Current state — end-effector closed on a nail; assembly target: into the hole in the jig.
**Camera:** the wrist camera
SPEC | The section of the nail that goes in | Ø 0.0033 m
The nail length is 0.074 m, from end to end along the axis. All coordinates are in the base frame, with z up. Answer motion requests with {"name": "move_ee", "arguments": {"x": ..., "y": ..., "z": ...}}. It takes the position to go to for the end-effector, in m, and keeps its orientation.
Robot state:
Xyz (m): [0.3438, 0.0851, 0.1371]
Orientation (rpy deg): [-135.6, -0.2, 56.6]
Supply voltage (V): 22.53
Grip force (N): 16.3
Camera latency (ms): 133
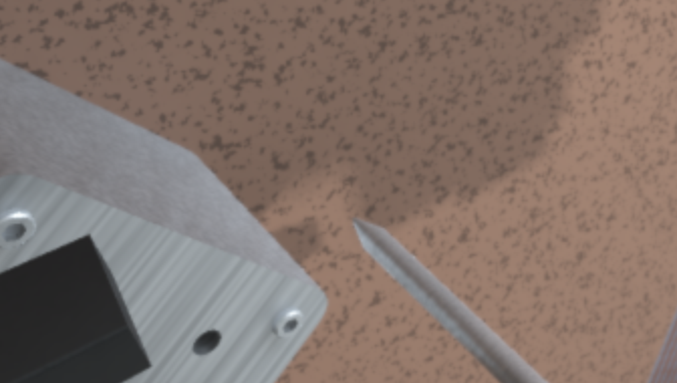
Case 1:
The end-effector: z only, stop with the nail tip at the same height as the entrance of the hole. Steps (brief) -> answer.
Now at [0.3438, 0.0851, 0.1371]
Move by [0.0000, 0.0000, -0.0086]
x: 0.3438 + 0.0000 = 0.3438
y: 0.0851 + 0.0000 = 0.0851
z: 0.1371 - 0.0086 = 0.1285
=> {"name": "move_ee", "arguments": {"x": 0.3438, "y": 0.0851, "z": 0.1285}}
